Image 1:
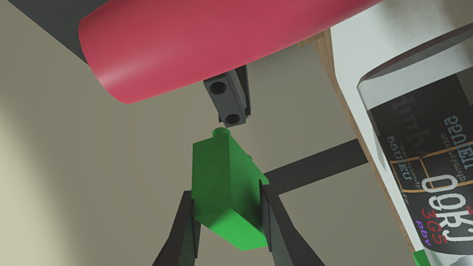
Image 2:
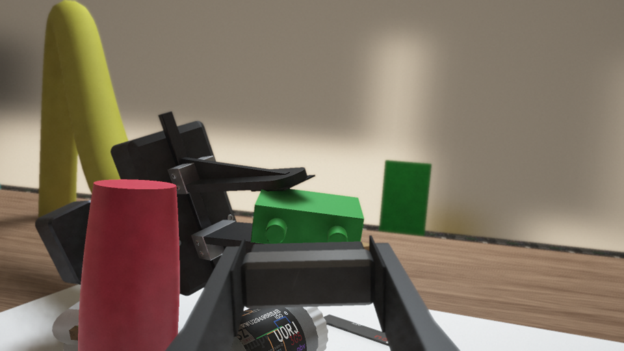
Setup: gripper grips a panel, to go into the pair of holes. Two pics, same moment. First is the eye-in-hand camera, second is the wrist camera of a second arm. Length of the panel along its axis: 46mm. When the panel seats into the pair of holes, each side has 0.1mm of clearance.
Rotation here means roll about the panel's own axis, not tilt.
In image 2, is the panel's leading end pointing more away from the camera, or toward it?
toward
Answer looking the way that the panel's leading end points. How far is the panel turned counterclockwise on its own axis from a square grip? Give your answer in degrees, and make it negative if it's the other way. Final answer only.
24
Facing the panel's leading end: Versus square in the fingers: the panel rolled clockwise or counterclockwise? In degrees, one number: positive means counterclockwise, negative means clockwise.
-24
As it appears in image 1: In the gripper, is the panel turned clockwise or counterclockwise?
counterclockwise
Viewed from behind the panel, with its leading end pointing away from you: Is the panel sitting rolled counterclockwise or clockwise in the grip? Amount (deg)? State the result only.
24° counterclockwise
